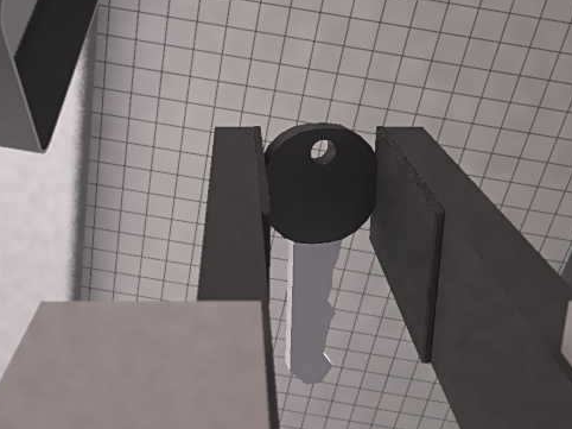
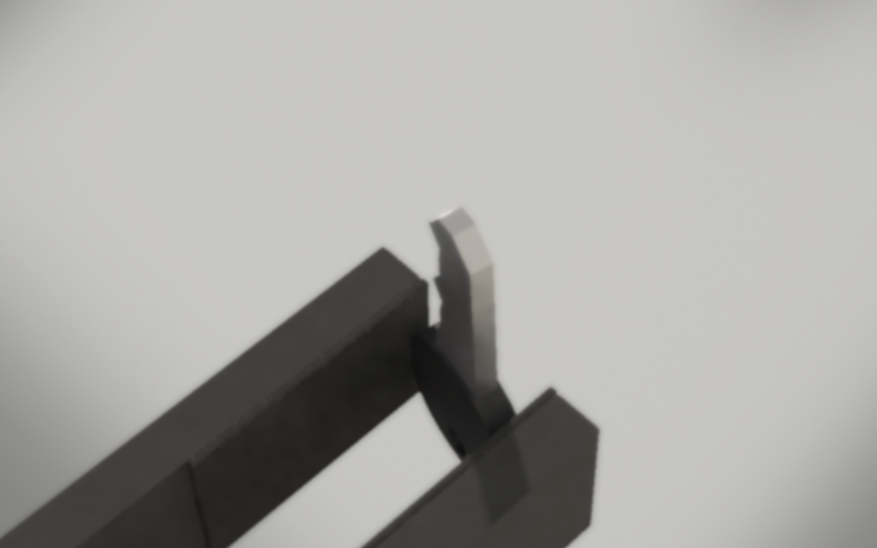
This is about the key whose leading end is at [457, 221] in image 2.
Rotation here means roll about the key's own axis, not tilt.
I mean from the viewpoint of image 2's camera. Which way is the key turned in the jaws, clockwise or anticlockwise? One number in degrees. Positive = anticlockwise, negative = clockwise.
-11.6
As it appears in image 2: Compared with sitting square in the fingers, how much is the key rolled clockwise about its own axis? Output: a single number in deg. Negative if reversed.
+11.6
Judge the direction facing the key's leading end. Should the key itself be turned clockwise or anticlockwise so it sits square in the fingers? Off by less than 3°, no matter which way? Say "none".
anticlockwise
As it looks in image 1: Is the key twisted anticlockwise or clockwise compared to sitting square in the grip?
anticlockwise
